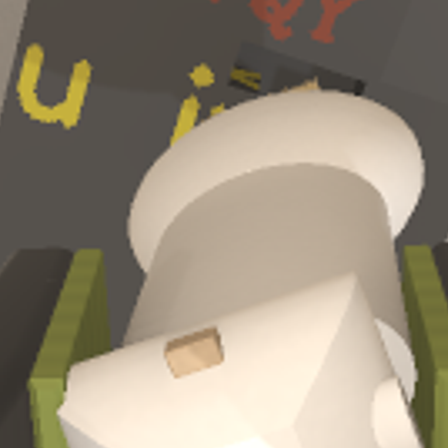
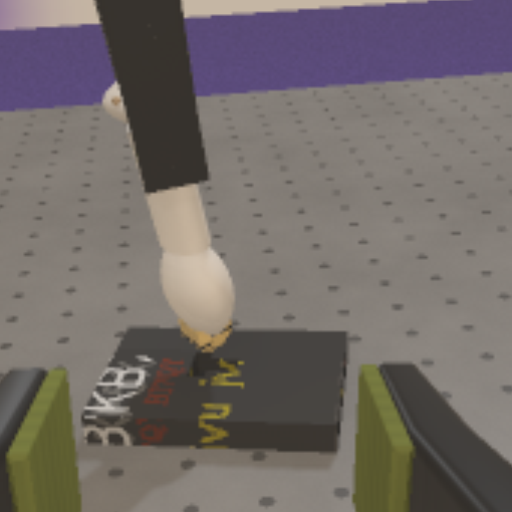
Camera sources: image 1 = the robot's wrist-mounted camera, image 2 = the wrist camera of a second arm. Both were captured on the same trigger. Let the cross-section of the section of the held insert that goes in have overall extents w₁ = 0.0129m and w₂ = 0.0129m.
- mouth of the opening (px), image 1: [284, 119]
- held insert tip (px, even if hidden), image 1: [281, 144]
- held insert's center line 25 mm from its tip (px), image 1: [274, 208]
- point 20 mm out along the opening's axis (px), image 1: [282, 190]
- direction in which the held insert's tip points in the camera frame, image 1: [-0.03, -0.39, 0.92]
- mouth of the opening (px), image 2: [214, 364]
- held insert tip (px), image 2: [213, 346]
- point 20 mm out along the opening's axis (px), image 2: [208, 308]
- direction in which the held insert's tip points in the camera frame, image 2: [0.18, 0.77, 0.62]
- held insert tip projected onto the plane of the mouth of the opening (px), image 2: [215, 365]
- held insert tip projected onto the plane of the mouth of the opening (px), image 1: [282, 122]

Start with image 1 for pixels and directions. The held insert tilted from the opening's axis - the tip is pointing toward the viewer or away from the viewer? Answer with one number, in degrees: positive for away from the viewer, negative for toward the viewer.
8

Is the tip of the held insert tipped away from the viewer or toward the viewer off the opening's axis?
away

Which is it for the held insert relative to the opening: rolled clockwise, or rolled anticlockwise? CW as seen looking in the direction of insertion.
anticlockwise

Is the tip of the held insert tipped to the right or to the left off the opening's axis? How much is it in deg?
1° right

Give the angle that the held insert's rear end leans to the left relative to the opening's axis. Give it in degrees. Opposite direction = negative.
1
